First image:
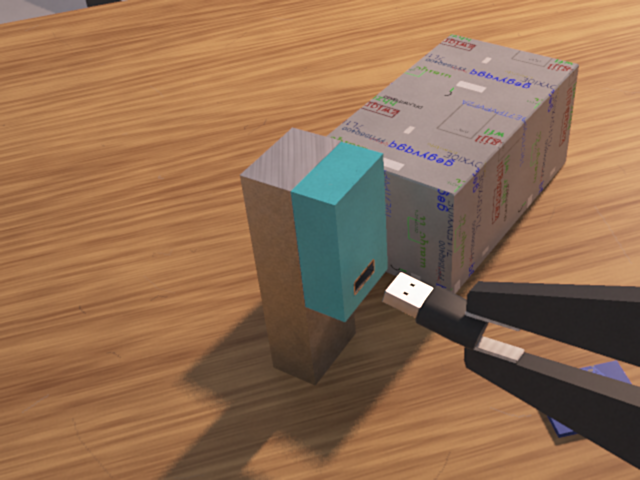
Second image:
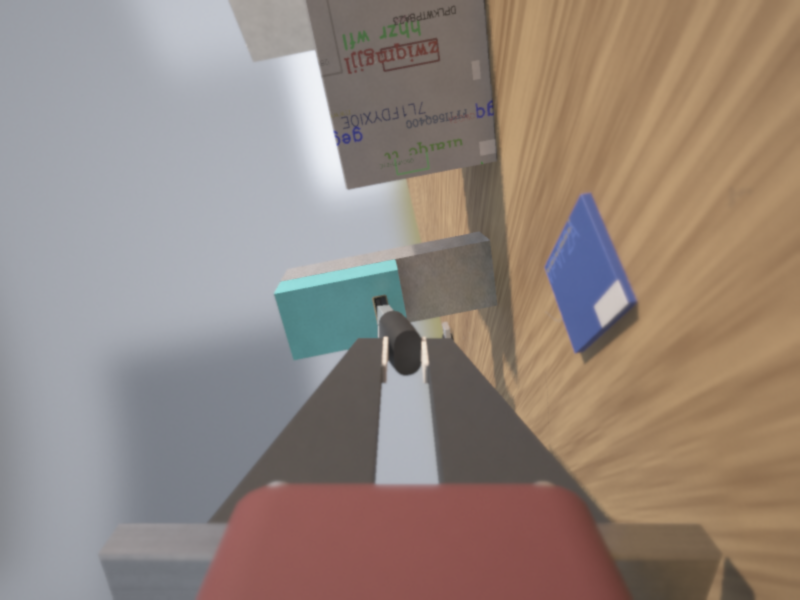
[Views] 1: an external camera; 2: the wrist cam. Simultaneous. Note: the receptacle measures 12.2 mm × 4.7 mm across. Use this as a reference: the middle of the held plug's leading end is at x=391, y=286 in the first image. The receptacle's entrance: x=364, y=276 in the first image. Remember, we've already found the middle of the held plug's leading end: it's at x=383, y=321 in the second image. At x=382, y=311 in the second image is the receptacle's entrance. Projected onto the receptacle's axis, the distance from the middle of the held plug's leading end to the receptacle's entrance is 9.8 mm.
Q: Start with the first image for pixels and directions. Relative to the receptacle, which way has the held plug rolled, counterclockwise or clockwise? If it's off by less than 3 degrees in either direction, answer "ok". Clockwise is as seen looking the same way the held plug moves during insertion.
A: clockwise
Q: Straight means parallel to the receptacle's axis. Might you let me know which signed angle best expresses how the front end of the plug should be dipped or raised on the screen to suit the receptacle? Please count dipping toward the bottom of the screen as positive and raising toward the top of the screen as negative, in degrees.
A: +7°
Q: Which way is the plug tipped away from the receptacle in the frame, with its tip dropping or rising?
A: rising
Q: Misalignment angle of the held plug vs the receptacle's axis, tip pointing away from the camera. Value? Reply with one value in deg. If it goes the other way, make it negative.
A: -10
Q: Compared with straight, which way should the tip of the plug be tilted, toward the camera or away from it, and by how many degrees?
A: Away from the camera, 10°
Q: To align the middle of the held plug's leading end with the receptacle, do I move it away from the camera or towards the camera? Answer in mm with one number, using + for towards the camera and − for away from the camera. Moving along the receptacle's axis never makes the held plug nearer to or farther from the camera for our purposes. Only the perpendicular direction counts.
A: 0.0
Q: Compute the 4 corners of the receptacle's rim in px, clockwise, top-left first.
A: x=373, y=260, x=373, y=270, x=355, y=294, x=354, y=283
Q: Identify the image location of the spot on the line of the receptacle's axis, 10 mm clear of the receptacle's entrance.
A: x=391, y=286
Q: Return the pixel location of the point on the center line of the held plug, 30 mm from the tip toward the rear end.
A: x=478, y=329
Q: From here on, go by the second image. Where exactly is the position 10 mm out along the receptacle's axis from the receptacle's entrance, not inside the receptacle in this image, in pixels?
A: x=383, y=321
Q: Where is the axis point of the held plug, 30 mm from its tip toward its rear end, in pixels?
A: x=406, y=351
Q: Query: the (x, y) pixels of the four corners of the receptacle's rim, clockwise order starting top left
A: x=373, y=297, x=385, y=295, x=391, y=324, x=379, y=326
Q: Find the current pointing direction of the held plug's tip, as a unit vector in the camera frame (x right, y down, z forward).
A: [-0.27, -0.26, 0.93]
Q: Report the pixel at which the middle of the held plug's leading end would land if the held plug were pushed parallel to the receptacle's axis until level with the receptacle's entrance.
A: x=382, y=311
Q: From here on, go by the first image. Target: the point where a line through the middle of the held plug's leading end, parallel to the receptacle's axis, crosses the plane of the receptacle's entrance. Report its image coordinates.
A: x=364, y=277
